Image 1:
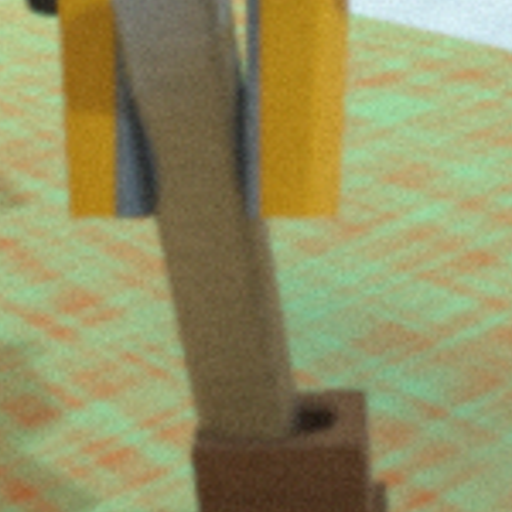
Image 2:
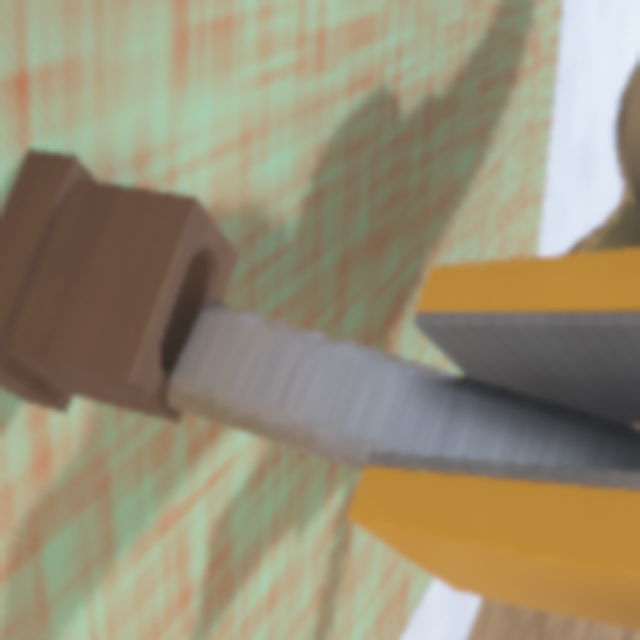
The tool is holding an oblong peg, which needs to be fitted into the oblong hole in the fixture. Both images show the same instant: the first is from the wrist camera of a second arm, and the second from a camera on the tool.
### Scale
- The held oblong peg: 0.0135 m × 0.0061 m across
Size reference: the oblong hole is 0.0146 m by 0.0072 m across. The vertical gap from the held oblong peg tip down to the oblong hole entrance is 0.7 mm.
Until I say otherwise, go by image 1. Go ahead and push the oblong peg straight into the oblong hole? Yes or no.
No. Swing the oblong peg's rear end 4° right and 6° away from the camera, pivoting on its tip. Twist it 6° counterclockwise, as seen from its rear end. Move the oblong peg 4.0 mm right and 2.3 mm away from the camera. Then push it straight in.
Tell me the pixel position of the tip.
[249, 424]
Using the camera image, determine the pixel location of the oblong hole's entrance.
[280, 417]
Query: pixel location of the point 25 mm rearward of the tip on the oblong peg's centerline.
[218, 258]
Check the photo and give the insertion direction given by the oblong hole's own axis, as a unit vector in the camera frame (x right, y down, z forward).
[0.07, 0.93, 0.36]
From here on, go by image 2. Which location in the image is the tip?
[193, 353]
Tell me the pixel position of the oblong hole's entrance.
[190, 313]
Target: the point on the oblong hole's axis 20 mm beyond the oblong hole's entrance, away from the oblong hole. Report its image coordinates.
[356, 348]
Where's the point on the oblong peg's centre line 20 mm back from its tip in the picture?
[358, 406]
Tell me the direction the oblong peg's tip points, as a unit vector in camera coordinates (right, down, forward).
[-0.93, -0.28, 0.25]
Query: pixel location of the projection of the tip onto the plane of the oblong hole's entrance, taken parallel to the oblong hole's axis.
[188, 352]
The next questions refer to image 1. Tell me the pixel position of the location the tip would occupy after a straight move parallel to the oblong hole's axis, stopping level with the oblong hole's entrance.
[250, 428]
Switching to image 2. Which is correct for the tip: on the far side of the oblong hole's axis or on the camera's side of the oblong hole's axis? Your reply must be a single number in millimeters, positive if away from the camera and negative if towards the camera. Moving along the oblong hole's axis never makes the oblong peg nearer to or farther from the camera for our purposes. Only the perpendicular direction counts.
+1.6
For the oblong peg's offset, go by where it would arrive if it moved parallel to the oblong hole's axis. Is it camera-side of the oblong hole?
No.
